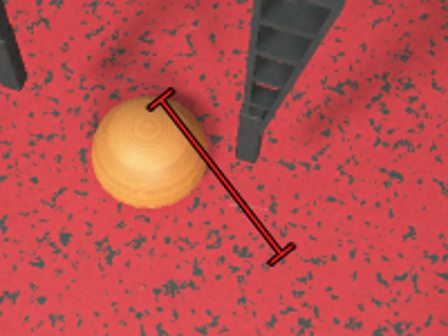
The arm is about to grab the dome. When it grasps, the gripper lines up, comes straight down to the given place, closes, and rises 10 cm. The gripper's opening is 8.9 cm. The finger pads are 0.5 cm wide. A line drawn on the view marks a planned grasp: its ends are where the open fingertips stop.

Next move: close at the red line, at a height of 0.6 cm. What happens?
A finger hits the dome on the way in.
